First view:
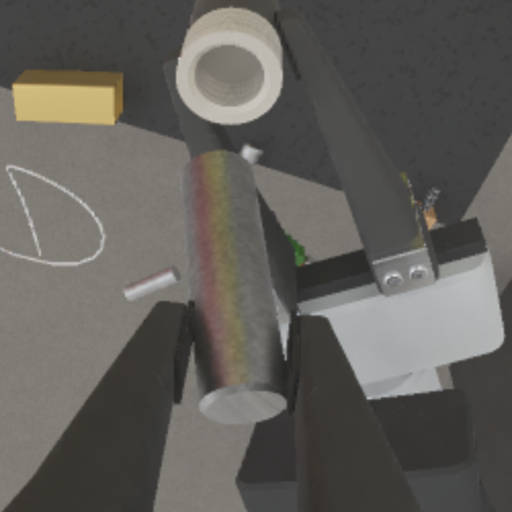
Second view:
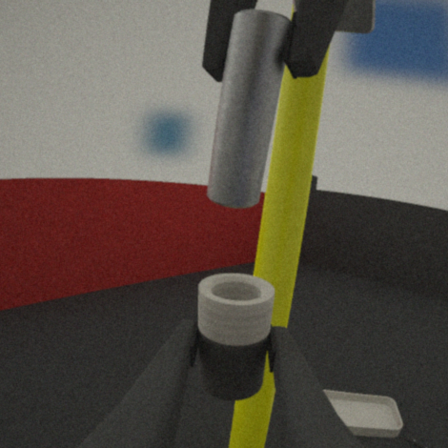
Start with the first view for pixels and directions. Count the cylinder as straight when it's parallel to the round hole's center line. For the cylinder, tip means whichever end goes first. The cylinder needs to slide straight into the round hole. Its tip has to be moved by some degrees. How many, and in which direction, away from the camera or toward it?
8 degrees, away from the camera.
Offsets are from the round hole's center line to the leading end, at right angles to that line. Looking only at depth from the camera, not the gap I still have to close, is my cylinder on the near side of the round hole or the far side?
It's on the far side.
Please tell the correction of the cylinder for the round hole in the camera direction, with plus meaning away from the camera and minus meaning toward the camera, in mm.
-6.3 mm
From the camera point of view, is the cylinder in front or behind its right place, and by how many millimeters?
Behind, 6.3 mm
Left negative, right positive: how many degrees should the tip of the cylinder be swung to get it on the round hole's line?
9°
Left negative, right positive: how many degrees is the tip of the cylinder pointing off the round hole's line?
-9°
